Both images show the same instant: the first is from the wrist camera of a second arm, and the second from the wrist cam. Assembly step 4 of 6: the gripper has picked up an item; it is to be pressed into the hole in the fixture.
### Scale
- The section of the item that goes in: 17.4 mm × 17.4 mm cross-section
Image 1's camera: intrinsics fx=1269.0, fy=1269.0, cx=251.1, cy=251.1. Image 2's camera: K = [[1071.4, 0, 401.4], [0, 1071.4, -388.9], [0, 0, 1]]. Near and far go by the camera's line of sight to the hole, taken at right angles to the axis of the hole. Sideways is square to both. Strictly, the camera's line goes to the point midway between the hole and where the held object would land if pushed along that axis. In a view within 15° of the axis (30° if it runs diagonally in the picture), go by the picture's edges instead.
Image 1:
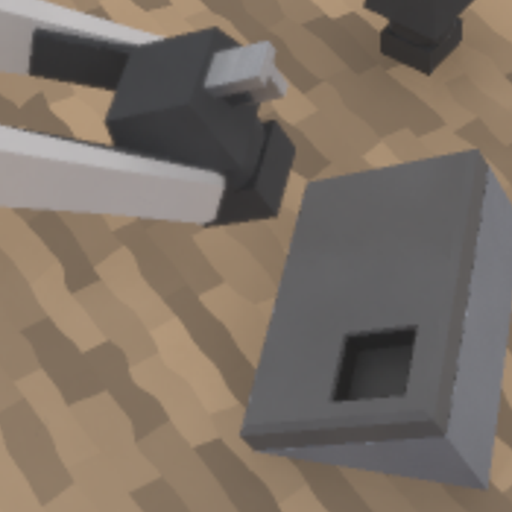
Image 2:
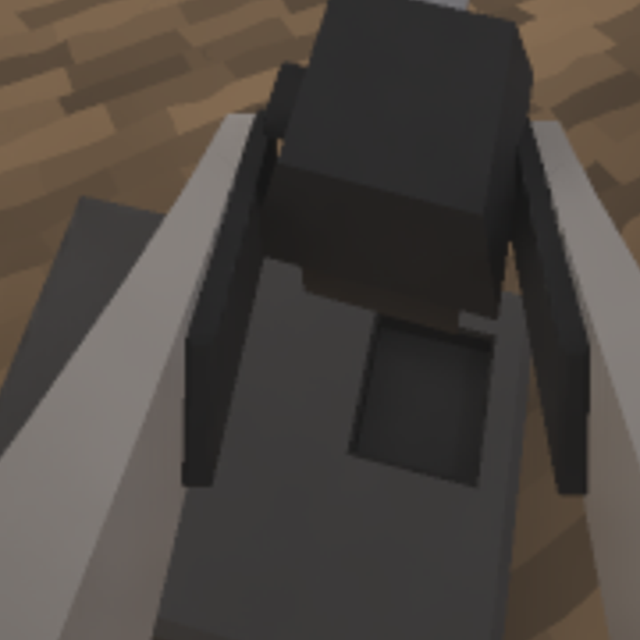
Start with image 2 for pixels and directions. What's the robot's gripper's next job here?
Move the item 2.8 mm right and 0.9 mm toward the bottom of the picture. Then push it straight in.
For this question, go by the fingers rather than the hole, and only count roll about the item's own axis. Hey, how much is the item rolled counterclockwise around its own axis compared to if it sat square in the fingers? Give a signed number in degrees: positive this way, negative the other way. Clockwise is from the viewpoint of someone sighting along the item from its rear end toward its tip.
-13
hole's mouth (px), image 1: [373, 363]
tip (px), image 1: [251, 190]
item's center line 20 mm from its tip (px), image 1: [200, 125]
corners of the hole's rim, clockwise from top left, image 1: [346, 335], [415, 326], [402, 393], [331, 400]
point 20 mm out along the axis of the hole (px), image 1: [334, 312]
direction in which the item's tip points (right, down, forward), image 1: [0.48, 0.58, 0.65]
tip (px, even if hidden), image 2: [397, 233]
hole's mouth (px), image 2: [424, 392]
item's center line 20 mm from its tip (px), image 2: [400, 156]
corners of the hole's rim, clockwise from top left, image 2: [379, 312], [491, 339], [473, 481], [352, 450]
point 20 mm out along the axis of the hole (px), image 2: [423, 349]
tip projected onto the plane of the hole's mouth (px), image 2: [405, 385]
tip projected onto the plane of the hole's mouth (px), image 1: [376, 352]
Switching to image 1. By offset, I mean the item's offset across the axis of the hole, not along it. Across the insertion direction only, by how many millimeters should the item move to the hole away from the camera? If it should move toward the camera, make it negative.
-2.0 mm
